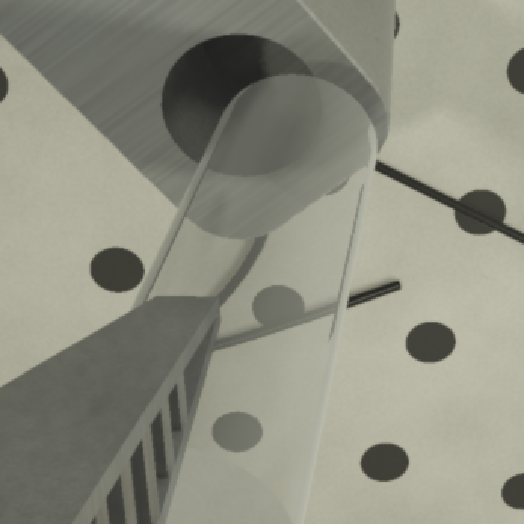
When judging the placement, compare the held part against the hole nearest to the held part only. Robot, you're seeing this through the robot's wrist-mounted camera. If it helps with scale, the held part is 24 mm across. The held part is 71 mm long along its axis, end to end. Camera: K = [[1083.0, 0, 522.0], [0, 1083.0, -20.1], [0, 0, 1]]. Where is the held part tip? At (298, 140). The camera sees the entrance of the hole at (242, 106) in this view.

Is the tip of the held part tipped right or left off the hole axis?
Right
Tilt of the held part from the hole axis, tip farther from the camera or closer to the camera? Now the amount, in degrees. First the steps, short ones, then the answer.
Tip at (298, 140)
50 mm back along its center line: (220, 379)
If it were straight, that would be at (252, 355)
The difference has a component of 31.2 px farther from the camera
At about 7.63 px/mm, that's 31.2 / 7.63 = 4.1 mm
Its back end leans asin(4.1 / 50) = 5° that way, so its tip points closer to the camera
Final answer: Closer, 5°
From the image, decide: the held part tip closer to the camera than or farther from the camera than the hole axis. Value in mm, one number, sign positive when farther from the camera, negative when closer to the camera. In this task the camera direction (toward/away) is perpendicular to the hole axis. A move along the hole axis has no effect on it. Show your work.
Tip at (298, 140), hole at (242, 106)
Gap along the axis ≈ 6.0 mm
Pushed straight in, it lands at (302, 123)
Its miss has a component of 1.5 px farther from the camera
Scale that way ≈ 5.76 px/mm
Offset = 1.5 / 5.76 = 0.3 mm
Final answer: 0.3
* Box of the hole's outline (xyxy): [161, 33, 321, 176]
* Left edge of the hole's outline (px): (163, 87)
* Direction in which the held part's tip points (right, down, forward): [-0.02, -0.39, 0.92]
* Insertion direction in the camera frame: [-0.09, -0.33, 0.94]
